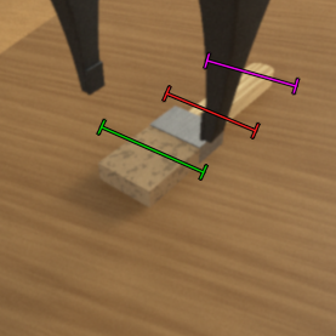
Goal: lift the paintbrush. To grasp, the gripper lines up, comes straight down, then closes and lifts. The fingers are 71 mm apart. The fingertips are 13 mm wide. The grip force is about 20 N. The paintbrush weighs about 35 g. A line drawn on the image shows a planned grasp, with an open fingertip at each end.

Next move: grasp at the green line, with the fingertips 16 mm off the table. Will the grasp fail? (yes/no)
yes
